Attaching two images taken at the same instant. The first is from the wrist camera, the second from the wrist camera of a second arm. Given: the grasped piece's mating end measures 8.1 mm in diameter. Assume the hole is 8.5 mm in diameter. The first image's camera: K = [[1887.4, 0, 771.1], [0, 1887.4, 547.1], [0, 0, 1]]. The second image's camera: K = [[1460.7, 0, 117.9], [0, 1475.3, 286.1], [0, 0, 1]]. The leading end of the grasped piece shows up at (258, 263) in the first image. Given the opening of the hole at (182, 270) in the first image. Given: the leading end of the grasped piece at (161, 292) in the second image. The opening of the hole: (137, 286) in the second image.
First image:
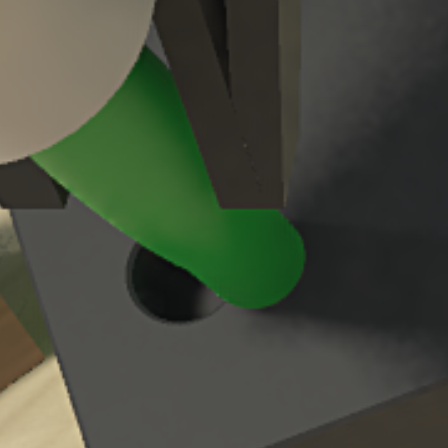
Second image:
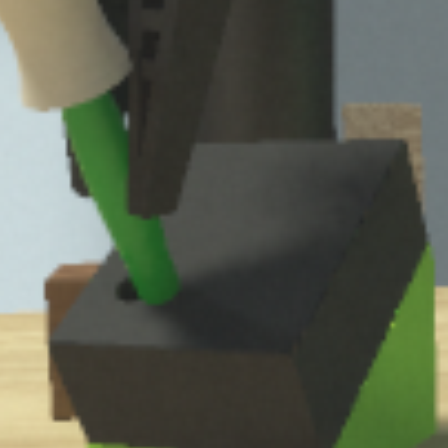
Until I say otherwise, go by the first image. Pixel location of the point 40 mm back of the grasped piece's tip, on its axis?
(25, 40)
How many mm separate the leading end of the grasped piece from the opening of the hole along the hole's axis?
0 mm
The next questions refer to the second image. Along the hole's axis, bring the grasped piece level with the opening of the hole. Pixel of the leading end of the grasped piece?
(161, 293)
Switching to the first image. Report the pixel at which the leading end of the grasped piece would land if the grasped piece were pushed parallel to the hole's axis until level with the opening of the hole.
(260, 265)
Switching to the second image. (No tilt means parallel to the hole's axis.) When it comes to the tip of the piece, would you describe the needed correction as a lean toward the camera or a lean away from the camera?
Away
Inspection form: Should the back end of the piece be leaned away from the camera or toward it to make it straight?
The back end should be leaned 2.0° toward the camera.
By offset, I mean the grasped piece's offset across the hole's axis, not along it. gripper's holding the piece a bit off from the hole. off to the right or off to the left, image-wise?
to the right
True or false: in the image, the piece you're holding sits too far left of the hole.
False
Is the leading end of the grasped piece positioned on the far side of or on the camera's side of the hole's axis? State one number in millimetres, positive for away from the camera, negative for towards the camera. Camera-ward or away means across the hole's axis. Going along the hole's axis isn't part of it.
-5
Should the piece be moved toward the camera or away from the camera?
away from the camera
